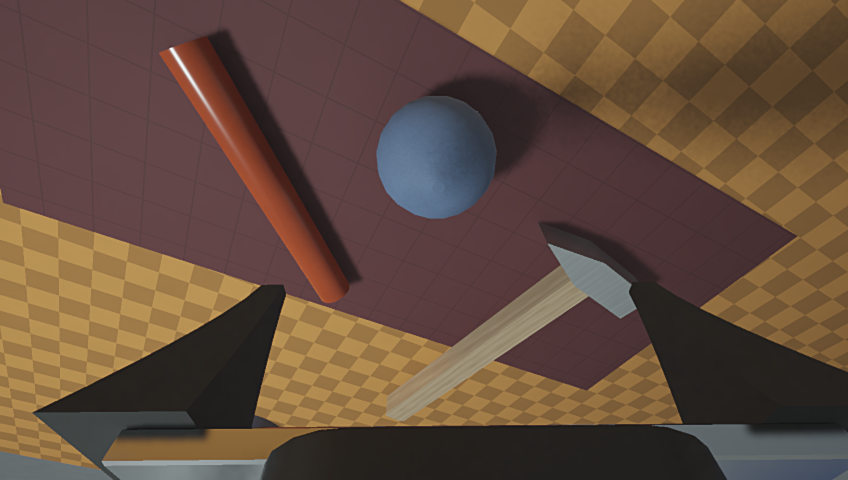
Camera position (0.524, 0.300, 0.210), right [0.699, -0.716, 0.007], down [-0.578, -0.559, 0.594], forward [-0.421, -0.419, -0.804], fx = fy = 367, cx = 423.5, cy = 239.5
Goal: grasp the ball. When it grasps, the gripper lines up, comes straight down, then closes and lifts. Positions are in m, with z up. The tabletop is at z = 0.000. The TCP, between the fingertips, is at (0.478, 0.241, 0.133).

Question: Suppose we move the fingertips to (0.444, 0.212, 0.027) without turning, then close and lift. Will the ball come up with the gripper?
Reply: No

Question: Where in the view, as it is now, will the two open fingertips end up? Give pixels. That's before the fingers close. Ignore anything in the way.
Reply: (351, 218) and (518, 217)

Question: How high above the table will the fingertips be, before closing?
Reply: 0.027 m
